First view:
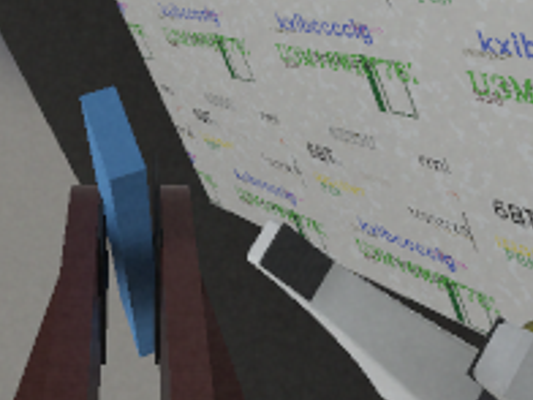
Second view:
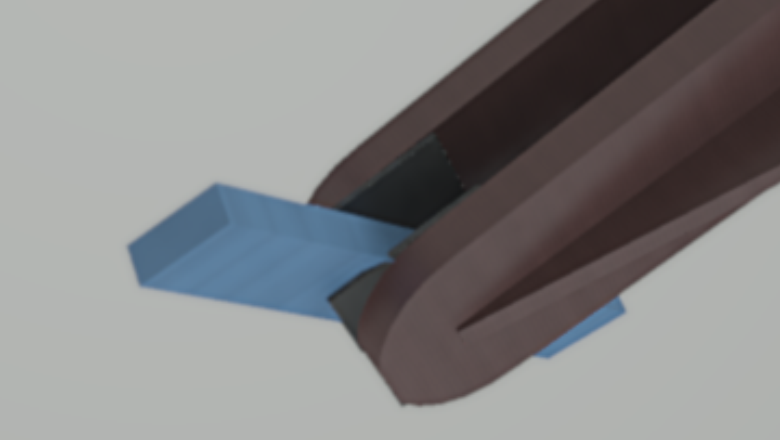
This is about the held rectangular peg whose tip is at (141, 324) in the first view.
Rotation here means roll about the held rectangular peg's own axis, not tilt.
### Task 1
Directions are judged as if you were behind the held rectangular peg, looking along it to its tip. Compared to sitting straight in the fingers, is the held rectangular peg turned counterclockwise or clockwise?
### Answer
Counterclockwise
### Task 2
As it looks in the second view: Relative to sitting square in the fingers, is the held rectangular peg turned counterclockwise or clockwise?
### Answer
Clockwise
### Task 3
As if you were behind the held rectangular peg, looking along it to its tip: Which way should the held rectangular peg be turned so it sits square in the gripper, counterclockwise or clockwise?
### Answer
Clockwise
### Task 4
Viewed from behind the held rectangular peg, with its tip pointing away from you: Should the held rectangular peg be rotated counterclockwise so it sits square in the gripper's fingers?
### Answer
No
